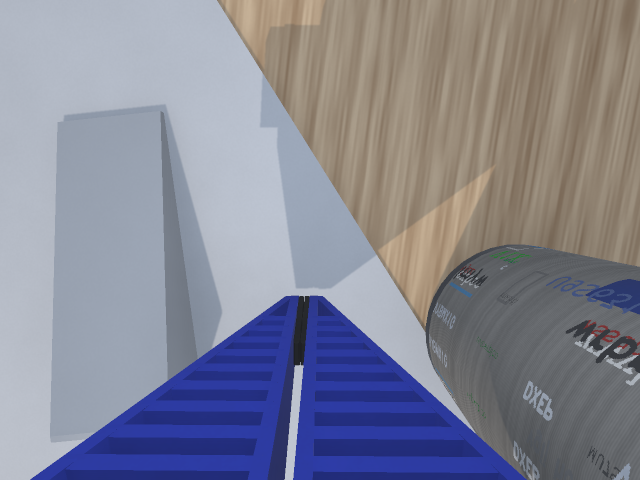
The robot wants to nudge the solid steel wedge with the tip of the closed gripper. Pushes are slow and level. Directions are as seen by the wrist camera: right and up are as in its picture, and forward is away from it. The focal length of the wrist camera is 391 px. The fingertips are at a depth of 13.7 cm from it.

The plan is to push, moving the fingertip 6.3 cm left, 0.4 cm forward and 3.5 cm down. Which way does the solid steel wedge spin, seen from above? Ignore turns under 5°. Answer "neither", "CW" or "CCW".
CW
